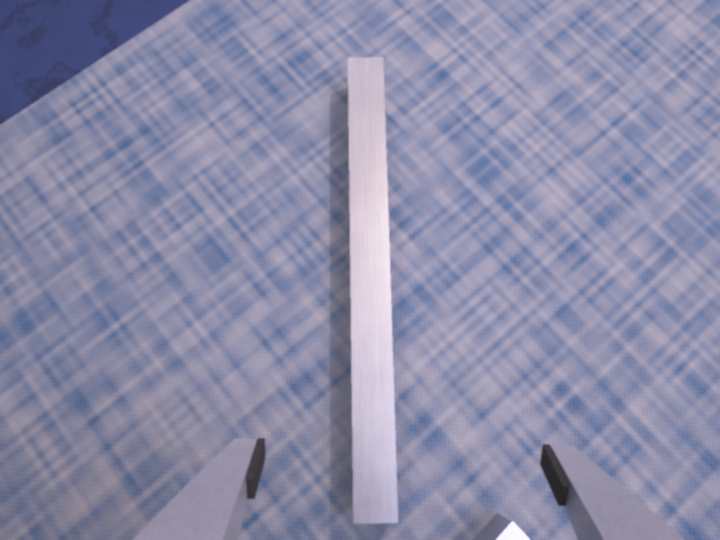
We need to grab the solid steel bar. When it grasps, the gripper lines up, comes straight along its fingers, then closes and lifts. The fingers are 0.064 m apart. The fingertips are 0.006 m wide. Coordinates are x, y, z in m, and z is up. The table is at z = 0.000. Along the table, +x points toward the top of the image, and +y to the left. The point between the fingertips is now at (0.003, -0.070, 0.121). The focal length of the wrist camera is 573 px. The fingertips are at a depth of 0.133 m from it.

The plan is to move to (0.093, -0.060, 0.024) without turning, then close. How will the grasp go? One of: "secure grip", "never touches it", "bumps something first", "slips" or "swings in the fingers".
slips

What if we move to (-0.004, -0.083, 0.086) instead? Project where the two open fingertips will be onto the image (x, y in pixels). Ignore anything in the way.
(328, 468) and (551, 473)

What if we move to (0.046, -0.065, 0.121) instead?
(253, 269) and (505, 274)

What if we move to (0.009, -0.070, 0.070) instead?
(291, 424) and (491, 428)
